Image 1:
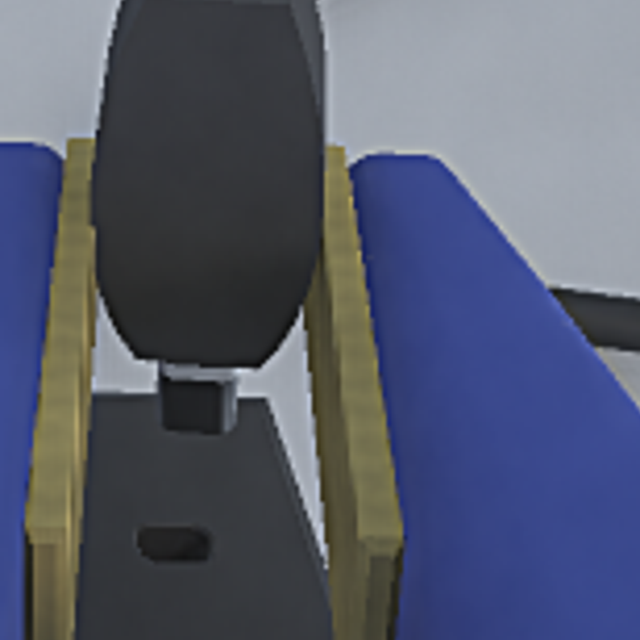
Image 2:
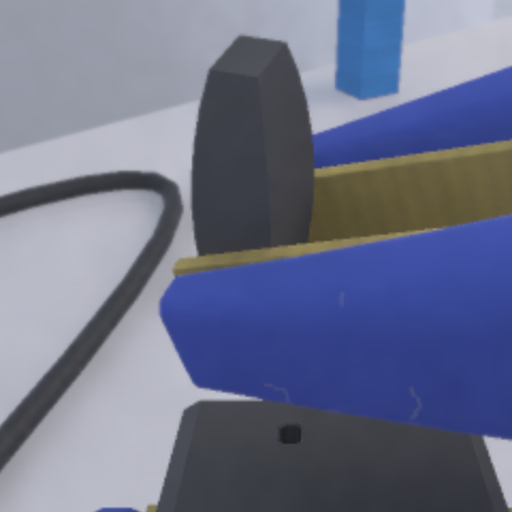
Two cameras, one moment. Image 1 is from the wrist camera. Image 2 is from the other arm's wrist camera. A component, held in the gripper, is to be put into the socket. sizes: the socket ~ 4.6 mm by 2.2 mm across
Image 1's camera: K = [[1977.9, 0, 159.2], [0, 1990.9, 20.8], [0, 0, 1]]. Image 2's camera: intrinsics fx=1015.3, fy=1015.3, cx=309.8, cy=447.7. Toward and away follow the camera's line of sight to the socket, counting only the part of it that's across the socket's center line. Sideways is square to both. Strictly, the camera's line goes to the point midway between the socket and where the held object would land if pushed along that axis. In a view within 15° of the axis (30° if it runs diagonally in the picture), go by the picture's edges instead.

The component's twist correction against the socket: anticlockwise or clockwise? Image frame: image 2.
The twist correction is anticlockwise.

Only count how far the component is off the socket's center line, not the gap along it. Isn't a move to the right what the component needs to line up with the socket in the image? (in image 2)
Yes

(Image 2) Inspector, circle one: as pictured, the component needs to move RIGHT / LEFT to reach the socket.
Right

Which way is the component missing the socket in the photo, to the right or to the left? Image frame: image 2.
It's missing it to the left.

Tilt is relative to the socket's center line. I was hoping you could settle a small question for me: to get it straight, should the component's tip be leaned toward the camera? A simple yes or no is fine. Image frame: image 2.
Yes

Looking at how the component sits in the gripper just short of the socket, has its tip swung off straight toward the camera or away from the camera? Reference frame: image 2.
Its tip has swung 20° away from the camera.

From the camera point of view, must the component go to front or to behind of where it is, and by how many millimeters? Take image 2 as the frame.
To behind, 1.0 mm

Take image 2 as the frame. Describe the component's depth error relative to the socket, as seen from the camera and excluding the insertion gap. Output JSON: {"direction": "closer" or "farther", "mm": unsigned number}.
{"direction": "closer", "mm": 1.0}

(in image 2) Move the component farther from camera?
Yes
